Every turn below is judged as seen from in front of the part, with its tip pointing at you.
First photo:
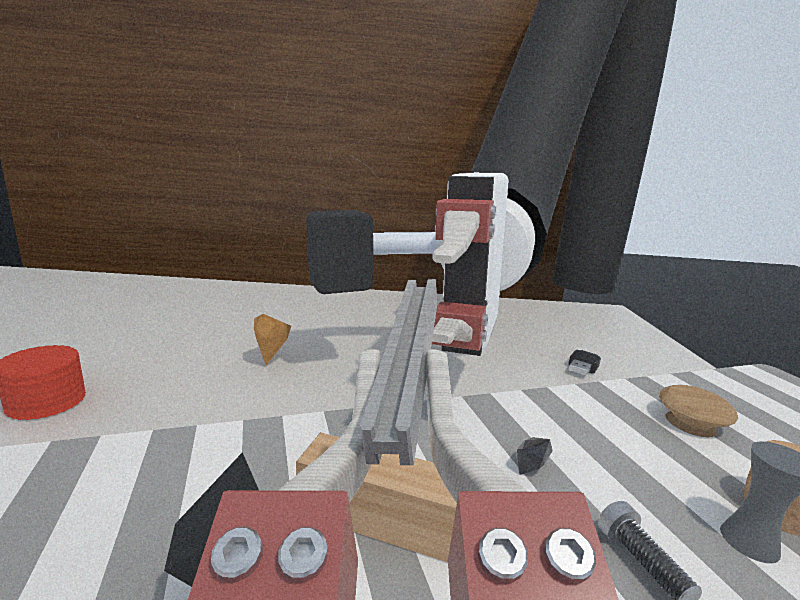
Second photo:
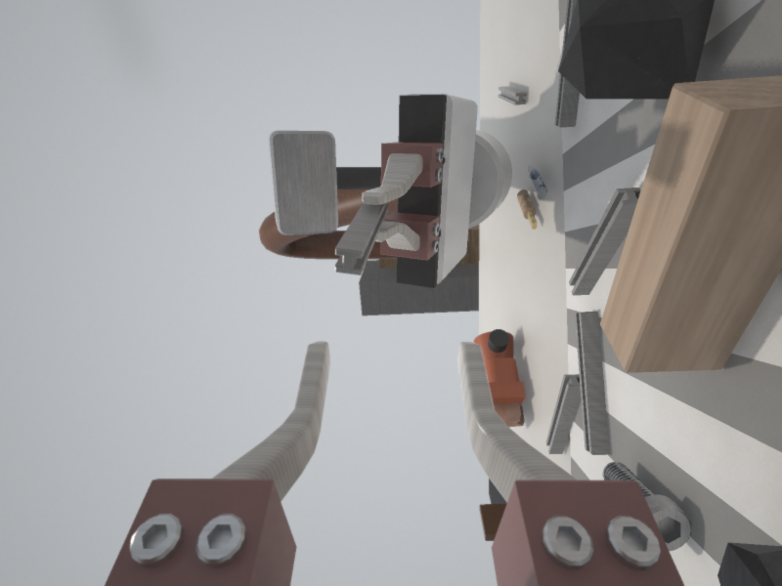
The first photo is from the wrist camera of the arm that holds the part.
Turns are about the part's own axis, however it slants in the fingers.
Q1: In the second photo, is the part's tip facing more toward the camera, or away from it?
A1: toward
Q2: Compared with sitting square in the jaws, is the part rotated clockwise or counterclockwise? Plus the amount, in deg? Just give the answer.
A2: clockwise, 5.3°
